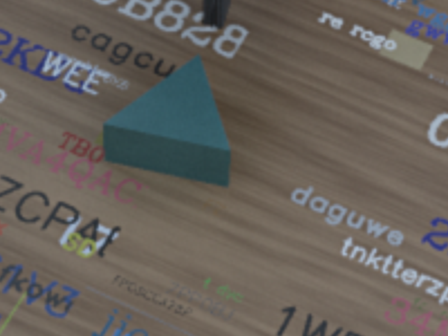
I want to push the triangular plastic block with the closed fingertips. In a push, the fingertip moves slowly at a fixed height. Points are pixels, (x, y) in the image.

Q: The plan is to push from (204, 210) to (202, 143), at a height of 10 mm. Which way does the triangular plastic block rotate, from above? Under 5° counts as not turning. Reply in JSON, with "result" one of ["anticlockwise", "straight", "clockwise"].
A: {"result": "anticlockwise"}
